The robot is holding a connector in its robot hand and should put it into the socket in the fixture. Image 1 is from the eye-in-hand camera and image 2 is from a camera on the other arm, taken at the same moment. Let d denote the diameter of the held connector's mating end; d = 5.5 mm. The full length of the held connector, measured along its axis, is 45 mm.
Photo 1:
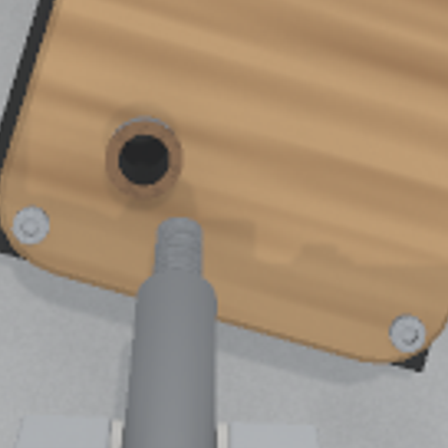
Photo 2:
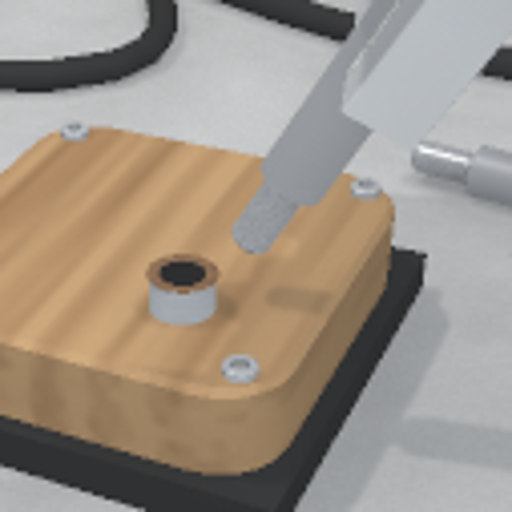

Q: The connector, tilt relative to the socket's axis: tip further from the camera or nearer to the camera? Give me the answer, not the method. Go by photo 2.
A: further

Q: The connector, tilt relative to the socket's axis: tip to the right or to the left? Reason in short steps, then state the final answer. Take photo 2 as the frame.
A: Tip at [246, 243]
20 mm back along its center line: [330, 126]
If it were straight, that would be at [254, 100]
The difference has a component of 77.1 px to the right
At about 8.44 px/mm, that's 77.1 / 8.44 = 9.1 mm
Its back end leans asin(9.1 / 20) = 27° that way, so its tip points to the left
Final answer: left

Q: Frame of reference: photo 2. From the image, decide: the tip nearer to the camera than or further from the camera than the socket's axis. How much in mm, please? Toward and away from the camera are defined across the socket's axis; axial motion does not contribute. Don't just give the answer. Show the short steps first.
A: Tip at [246, 243], socket at [182, 273]
Gap along the axis ≈ 2.6 mm
Pushed straight in, it lands at [246, 260]
Its miss has a component of 14.8 px further from the camera
Scale that way ≈ 4.08 px/mm
Offset = 14.8 / 4.08 = 3.6 mm
Final answer: further, 3.6 mm

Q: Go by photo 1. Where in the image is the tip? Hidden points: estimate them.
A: [180, 230]

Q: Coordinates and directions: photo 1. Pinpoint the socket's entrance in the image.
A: [144, 159]

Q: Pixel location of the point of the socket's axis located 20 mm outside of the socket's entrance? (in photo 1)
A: [145, 197]

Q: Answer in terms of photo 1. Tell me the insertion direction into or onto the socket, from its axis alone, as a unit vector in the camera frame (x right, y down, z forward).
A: [-0.08, 0.01, 1.00]

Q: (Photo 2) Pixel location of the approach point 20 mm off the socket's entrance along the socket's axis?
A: [185, 133]

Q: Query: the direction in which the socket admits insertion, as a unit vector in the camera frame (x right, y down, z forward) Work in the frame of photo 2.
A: [0.05, 0.79, 0.60]

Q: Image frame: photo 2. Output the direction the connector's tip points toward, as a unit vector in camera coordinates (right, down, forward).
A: [-0.39, 0.62, 0.68]

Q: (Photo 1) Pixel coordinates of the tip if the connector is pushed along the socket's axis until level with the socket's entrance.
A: [179, 224]

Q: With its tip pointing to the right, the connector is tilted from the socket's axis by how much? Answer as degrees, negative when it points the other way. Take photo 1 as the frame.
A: 4

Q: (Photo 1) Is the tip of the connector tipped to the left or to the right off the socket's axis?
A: right
